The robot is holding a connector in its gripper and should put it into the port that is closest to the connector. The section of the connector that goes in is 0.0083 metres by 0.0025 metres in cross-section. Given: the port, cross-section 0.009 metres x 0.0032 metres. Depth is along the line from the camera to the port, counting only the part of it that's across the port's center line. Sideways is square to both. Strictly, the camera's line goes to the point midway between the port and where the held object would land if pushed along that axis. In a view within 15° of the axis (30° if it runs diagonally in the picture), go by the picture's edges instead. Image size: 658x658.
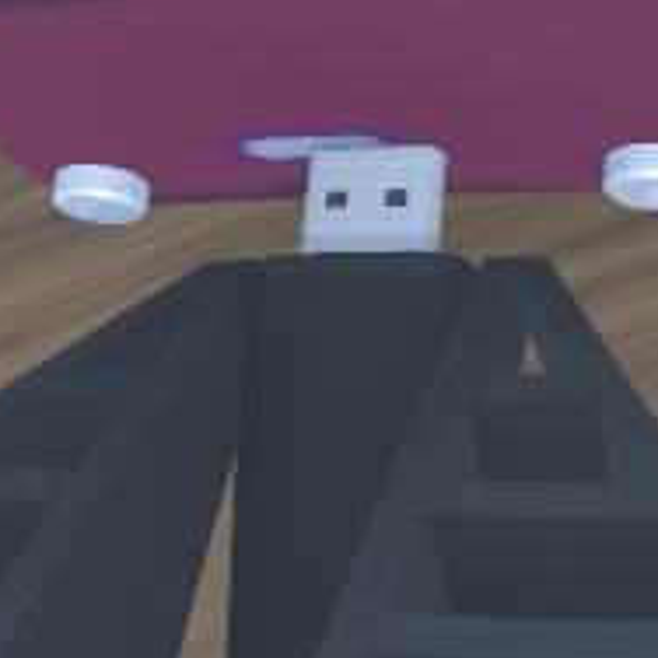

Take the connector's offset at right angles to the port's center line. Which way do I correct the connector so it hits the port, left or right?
left
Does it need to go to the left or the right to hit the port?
left
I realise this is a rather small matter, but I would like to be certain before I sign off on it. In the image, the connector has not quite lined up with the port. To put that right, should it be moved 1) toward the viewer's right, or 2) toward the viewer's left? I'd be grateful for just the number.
2
